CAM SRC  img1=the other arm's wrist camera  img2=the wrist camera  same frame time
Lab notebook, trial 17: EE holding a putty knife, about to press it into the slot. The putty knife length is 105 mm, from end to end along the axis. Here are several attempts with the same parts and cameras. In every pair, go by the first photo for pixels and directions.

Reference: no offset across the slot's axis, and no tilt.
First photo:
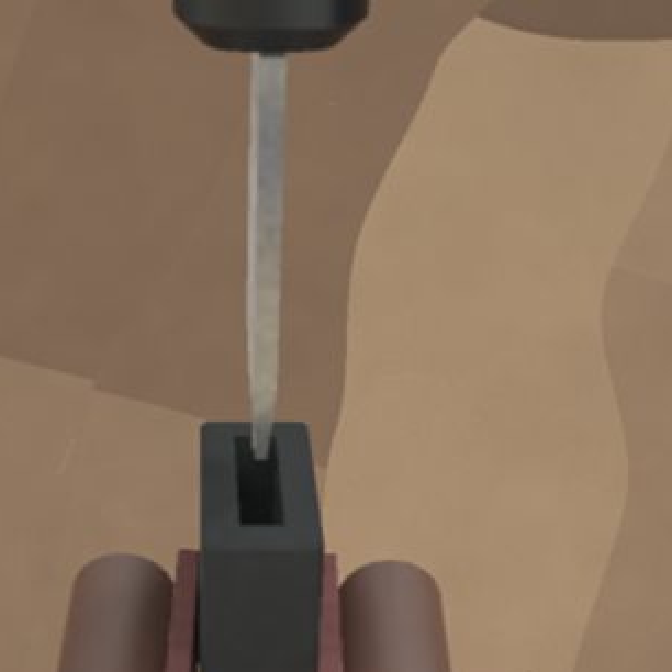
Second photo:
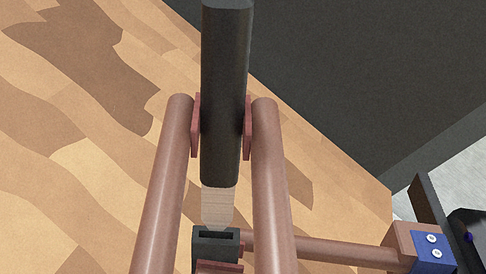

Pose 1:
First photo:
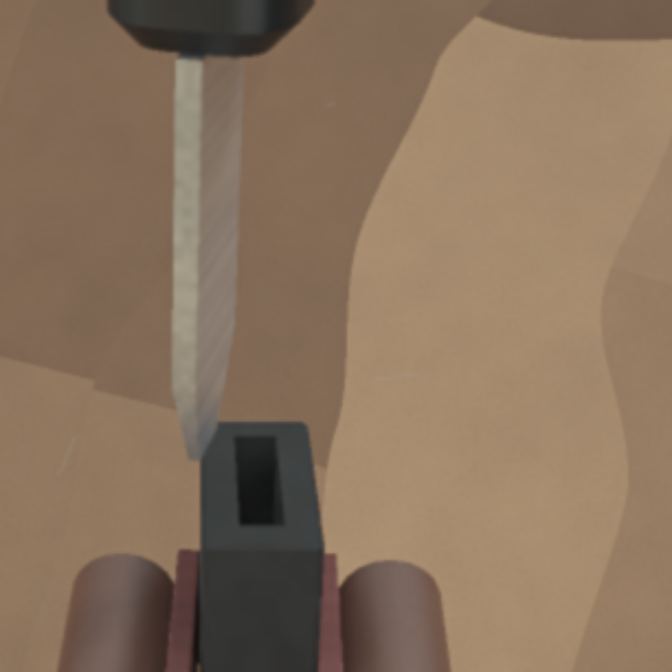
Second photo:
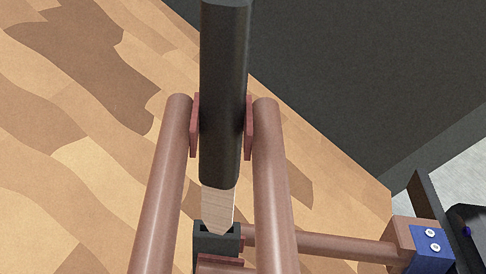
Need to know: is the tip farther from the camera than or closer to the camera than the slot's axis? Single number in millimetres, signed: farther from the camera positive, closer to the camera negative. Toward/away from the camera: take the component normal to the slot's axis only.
0.0

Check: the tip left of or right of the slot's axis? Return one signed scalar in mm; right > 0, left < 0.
-4.6

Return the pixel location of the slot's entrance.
(258, 478)

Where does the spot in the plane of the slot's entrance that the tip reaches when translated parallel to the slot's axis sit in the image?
(202, 477)

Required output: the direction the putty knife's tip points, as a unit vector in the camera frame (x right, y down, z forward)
[-0.03, 0.82, 0.57]

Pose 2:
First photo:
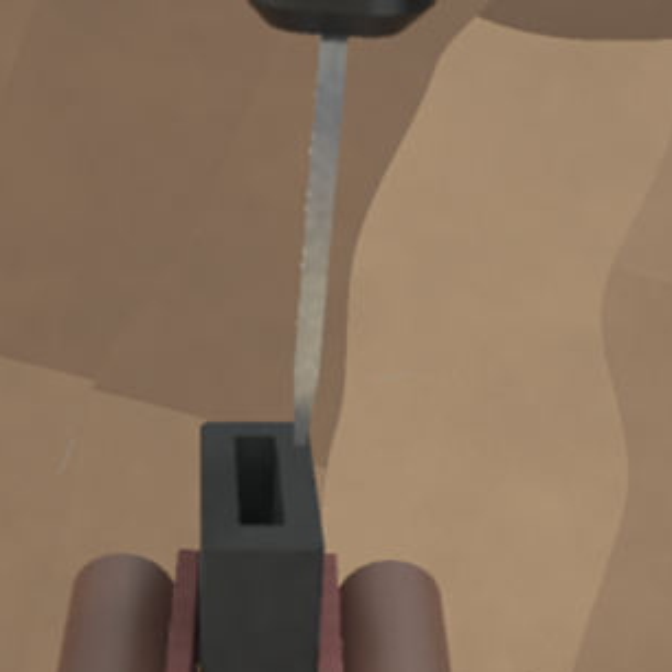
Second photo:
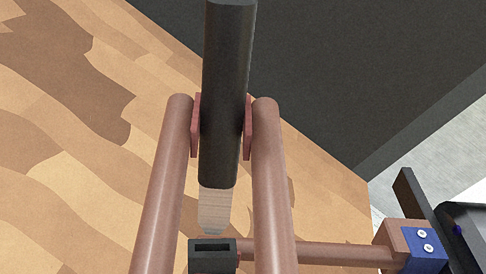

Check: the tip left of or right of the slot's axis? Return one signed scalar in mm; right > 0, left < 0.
3.4

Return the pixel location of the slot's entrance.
(258, 478)

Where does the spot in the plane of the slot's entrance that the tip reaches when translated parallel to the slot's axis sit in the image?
(299, 478)

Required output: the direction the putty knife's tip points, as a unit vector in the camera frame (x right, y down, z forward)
[-0.04, 0.81, 0.59]

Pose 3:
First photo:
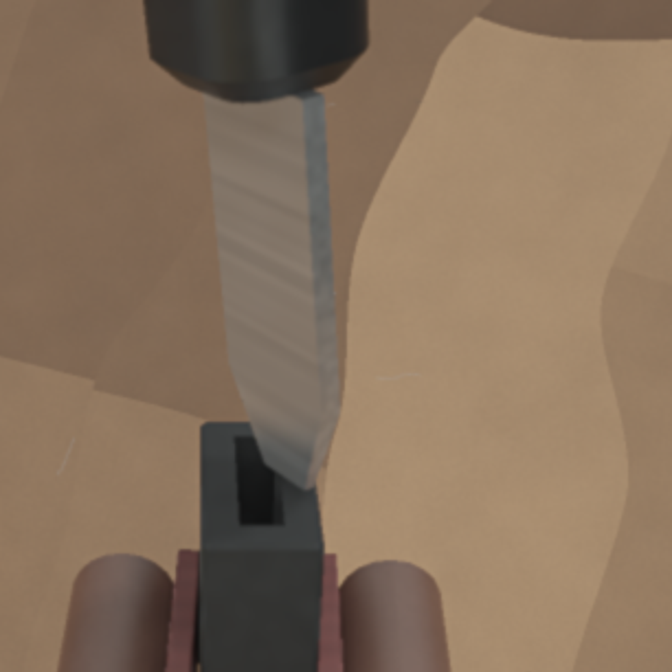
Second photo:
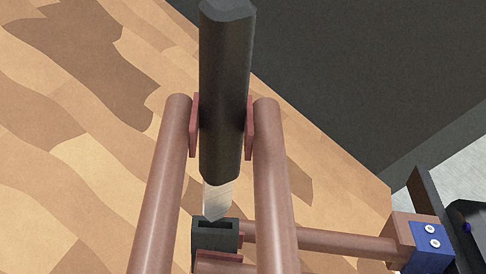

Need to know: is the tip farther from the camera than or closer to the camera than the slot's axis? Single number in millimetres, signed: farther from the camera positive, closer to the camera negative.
-0.2

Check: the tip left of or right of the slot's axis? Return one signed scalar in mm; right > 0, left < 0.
2.5

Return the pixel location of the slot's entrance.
(258, 478)

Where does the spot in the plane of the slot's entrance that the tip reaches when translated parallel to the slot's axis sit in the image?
(288, 480)

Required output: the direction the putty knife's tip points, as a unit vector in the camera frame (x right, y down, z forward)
[0.09, 0.82, 0.57]

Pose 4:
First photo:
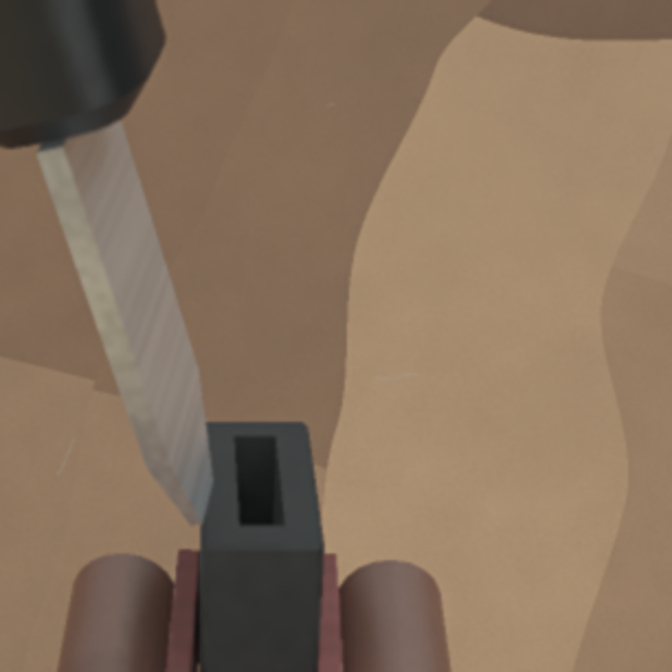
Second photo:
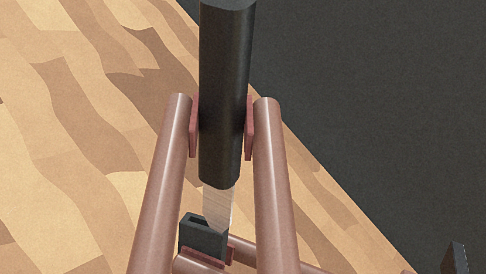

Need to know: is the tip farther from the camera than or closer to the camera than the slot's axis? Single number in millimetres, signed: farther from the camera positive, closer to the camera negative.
-7.4

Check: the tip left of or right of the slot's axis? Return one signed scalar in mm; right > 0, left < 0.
-4.5

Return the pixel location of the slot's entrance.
(258, 478)

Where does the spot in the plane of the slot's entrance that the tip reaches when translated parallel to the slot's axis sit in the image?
(202, 523)

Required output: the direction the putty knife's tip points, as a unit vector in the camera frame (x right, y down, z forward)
[0.26, 0.76, 0.59]

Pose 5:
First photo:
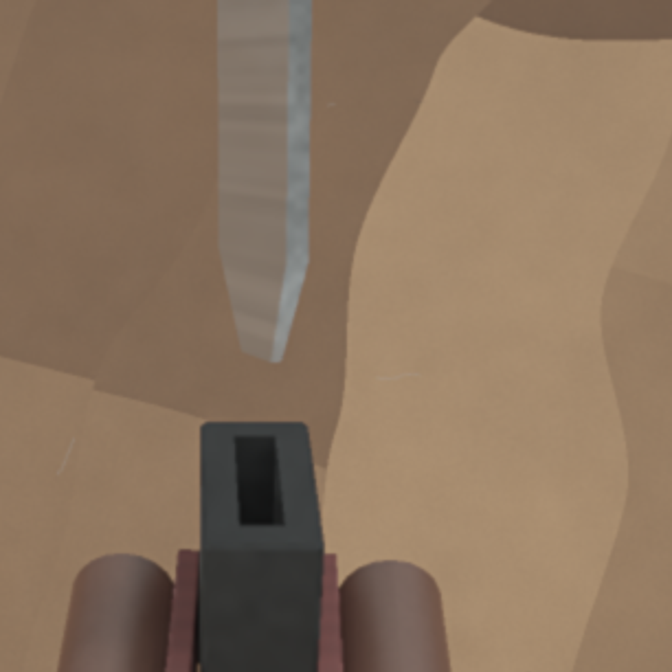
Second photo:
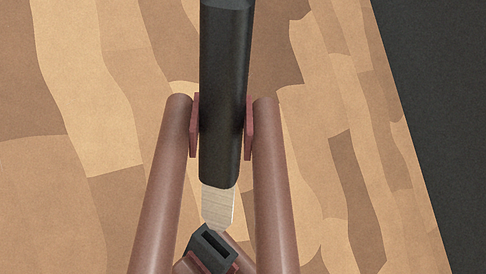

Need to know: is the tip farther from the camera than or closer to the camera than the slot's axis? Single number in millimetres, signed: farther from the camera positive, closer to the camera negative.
2.8

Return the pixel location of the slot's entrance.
(258, 478)

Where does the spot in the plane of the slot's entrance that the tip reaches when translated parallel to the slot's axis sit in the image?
(258, 461)

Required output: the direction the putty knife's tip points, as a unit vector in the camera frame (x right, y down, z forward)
[0.00, 0.95, 0.32]
